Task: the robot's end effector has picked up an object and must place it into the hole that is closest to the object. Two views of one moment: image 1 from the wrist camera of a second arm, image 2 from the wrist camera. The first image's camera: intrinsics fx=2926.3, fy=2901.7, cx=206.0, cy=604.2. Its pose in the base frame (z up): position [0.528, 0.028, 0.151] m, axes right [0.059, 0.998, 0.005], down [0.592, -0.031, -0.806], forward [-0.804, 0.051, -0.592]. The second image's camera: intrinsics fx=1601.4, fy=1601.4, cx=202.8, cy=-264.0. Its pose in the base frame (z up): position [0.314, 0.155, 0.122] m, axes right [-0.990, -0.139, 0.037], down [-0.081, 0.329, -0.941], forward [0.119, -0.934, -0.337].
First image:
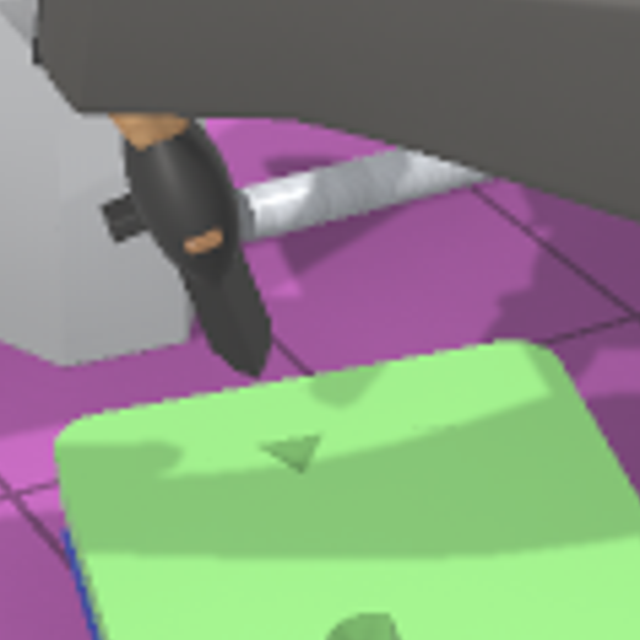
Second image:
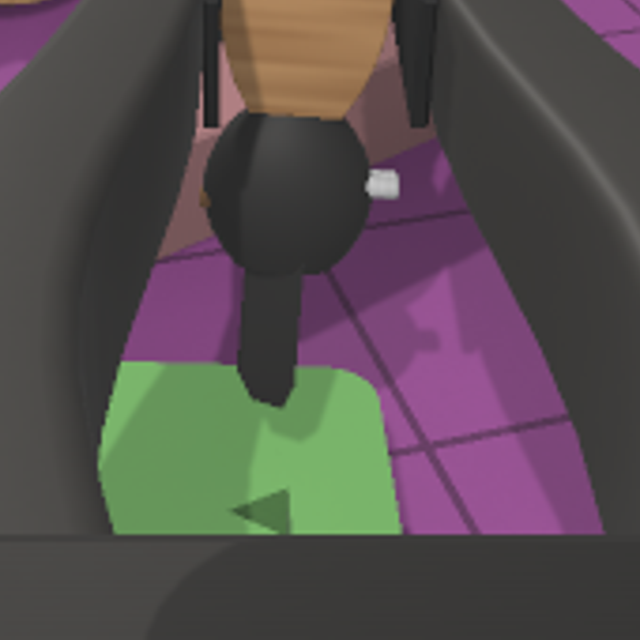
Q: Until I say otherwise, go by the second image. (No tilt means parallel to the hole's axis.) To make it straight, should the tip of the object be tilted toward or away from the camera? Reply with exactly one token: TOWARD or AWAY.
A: AWAY

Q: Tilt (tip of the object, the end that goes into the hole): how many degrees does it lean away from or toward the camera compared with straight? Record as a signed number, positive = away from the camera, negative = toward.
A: -14°

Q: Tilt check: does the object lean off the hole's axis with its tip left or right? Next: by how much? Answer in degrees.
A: Left, 1°

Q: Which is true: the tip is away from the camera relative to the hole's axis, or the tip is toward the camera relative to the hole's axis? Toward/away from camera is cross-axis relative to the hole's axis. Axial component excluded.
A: Away

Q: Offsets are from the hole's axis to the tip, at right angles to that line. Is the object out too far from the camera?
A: Yes
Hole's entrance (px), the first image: [293, 450]
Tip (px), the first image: [254, 370]
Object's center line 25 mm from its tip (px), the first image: [154, 119]
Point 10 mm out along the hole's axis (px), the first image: [286, 352]
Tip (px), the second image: [271, 401]
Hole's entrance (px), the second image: [269, 512]
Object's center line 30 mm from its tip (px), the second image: [298, 52]
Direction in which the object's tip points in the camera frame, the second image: [-0.08, 1.00, 0.01]
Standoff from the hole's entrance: 8.9 mm
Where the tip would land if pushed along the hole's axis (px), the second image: [266, 489]
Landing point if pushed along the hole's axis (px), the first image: [262, 457]
